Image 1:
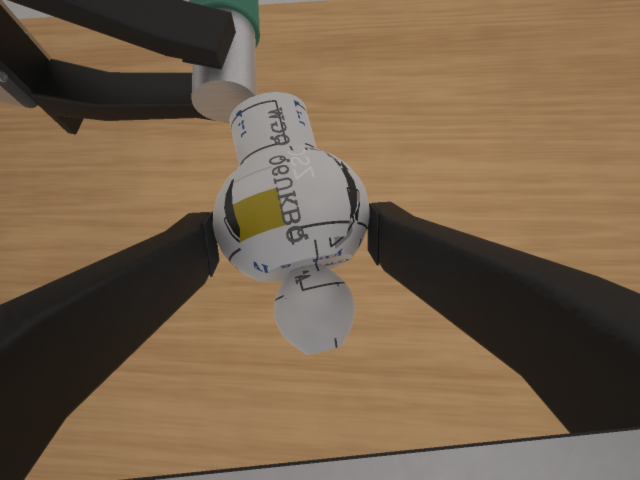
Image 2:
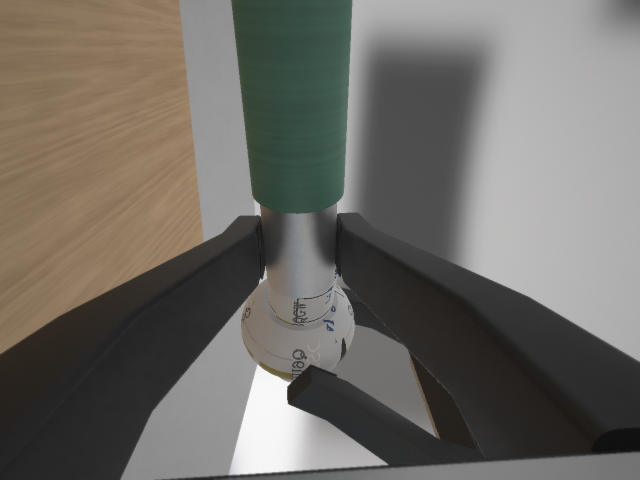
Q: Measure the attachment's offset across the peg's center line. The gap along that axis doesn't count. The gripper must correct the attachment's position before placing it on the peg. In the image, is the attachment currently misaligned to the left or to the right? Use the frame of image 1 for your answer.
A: To the right
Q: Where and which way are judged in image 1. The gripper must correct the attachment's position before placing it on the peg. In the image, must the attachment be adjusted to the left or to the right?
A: To the left
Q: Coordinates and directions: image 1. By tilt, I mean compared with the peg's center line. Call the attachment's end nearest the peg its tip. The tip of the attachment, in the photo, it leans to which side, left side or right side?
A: left
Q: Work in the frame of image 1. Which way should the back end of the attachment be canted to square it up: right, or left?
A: It should be canted left.
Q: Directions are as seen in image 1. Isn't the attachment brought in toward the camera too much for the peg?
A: Yes
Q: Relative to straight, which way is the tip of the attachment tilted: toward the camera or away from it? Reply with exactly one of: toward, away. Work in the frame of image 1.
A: toward
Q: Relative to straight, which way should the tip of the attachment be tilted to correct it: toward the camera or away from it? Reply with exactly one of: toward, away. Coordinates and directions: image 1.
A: away
